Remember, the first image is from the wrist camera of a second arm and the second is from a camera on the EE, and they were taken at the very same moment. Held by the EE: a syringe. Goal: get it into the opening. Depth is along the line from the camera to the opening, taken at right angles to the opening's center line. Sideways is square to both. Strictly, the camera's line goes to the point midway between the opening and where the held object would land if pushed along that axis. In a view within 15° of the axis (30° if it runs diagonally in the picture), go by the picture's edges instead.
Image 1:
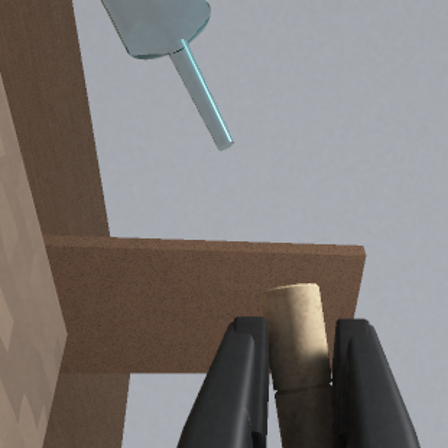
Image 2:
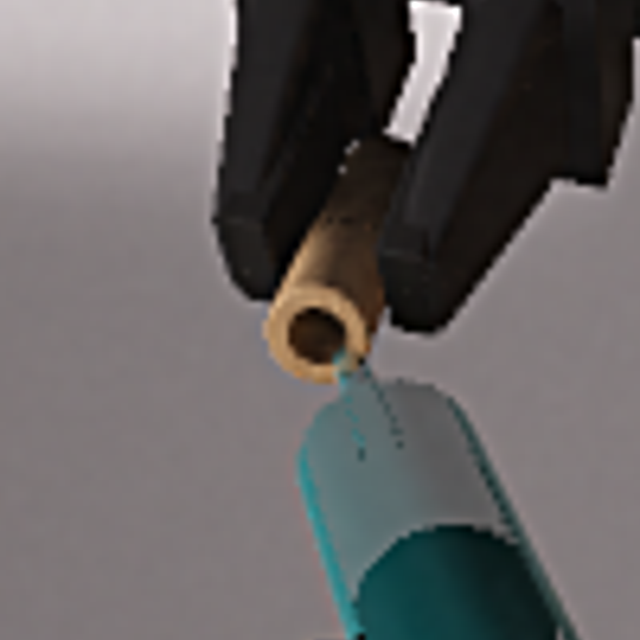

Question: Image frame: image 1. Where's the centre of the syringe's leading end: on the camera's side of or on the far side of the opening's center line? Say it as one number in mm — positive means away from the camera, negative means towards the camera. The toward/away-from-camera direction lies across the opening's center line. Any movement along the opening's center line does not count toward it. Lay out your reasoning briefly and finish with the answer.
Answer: Image 1: tip at [226, 146], opening at [288, 288]
Image 2: tip at [349, 362], opening at [317, 336]
Let g be the gap along the axis, d the offset away from image 1's camera, and s the offset to the right in image 1
s ≈ -7.6 mm
In image 1 it looks 25.9 mm out along the axis: 0.99 g - 0.12 d = 25.9
In image 2 it looks 1.1 mm out along the axis: 0.46 g + 0.84 d + 0.3 s = 1.1
Solving: g = 25.0 mm, d = -9.7 mm
Answer: -9.7
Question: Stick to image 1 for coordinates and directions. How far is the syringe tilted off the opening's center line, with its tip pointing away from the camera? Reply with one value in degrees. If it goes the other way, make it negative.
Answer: 2
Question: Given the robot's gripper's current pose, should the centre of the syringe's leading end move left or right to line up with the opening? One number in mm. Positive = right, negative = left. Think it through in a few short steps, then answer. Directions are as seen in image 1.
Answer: Tip at [226, 146], opening at [288, 288]
Gap along the axis ≈ 24.9 mm
Pushed straight in, it lands at [247, 288]
Its miss has a component of 40.4 px left
Scale that way ≈ 5.33 px/mm
Offset = 40.4 / 5.33 = 7.6 mm
Answer: 7.6
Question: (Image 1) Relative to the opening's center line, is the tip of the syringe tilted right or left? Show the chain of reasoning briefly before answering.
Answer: Tip at [226, 146]
20 mm back along its center line: [171, 36]
If it were straight, that would be at [208, 28]
The difference has a component of 37.3 px left
At about 5.82 px/mm, that's 37.3 / 5.82 = 6.4 mm
Its back end leans asin(6.4 / 20) = 19° that way, so its tip points right
Answer: Right
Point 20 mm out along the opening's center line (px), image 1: [273, 184]
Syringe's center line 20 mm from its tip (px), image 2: [386, 456]
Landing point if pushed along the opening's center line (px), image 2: [388, 262]
